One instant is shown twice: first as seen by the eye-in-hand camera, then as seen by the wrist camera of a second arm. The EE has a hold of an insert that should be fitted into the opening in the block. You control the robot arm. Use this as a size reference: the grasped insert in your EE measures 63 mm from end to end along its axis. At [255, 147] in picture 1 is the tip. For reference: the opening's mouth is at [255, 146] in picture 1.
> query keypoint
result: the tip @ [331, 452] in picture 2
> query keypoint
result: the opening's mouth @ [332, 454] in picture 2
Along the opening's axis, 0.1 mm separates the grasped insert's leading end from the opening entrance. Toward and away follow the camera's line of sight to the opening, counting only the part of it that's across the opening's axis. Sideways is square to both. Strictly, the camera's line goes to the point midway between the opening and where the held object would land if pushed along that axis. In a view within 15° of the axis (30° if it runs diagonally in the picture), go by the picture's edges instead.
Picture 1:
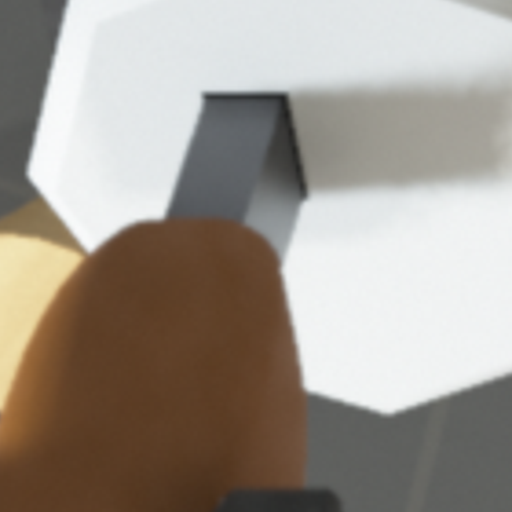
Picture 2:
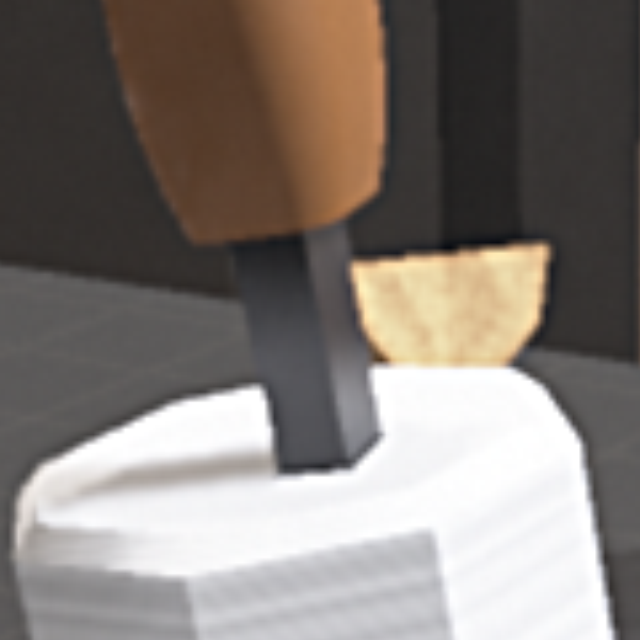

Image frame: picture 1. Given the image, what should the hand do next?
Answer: It's lined up and straight, so push it straight in.
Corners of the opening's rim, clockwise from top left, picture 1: [199, 90], [287, 90], [309, 200], [224, 200]
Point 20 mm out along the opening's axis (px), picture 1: [190, 353]
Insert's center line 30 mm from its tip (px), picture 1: [152, 472]
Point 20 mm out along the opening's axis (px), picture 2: [271, 147]
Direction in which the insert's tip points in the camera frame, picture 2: [0.18, 0.94, 0.29]
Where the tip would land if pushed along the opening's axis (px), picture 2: [332, 454]
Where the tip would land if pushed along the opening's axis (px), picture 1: [255, 146]

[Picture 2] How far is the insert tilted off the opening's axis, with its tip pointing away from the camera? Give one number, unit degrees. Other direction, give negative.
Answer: 0
